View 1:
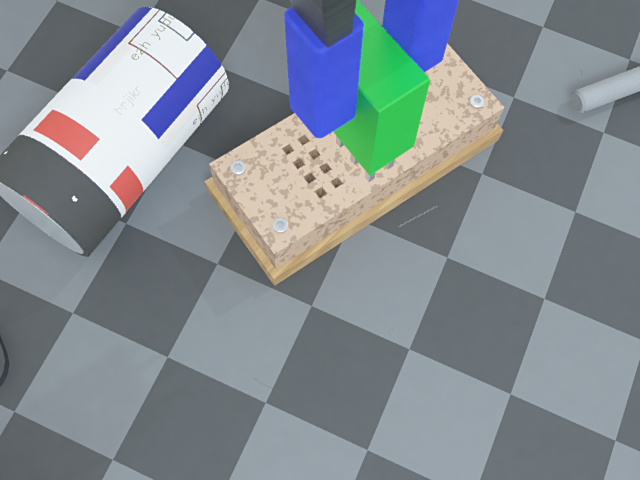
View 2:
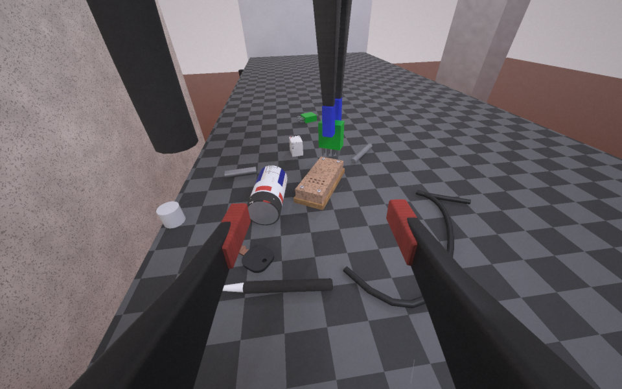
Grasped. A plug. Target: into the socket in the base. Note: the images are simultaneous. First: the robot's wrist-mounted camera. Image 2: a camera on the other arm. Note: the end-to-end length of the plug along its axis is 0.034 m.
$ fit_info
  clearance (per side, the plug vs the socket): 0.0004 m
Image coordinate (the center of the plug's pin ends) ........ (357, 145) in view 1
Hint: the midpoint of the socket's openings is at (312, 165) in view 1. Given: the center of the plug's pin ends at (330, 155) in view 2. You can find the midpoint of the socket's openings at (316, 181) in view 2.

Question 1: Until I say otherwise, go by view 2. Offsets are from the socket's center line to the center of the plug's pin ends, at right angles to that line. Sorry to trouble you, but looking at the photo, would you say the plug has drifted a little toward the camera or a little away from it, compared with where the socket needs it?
toward
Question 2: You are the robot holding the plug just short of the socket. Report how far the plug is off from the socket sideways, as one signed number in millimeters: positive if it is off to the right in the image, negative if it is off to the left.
+15.1 mm
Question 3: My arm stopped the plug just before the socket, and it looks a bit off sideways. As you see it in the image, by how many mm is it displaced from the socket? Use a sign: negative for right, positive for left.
-15.1 mm
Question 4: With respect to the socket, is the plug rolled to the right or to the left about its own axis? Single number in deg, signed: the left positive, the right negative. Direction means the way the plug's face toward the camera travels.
-1
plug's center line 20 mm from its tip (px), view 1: (362, 95)
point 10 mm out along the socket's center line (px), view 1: (312, 147)
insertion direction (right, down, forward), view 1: [-0.03, 0.36, 0.93]
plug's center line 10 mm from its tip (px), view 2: (331, 145)
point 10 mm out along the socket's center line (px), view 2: (316, 173)
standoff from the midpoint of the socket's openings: 35.9 mm
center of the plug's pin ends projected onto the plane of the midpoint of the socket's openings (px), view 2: (329, 184)
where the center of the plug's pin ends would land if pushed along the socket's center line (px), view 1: (347, 212)
